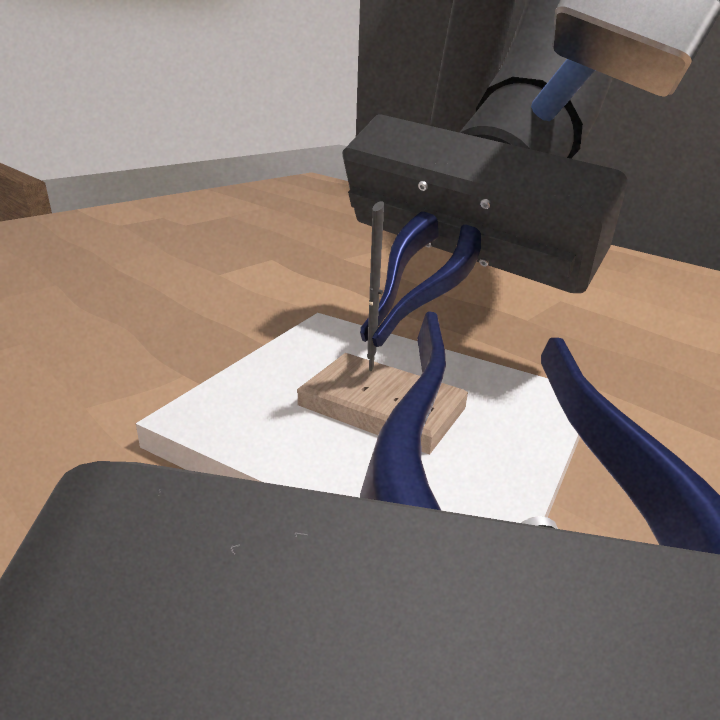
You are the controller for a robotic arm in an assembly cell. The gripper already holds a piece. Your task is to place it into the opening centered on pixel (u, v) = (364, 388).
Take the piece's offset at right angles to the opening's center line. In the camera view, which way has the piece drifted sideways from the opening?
To the right
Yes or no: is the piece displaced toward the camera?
No
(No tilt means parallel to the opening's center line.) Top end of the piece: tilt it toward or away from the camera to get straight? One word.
away
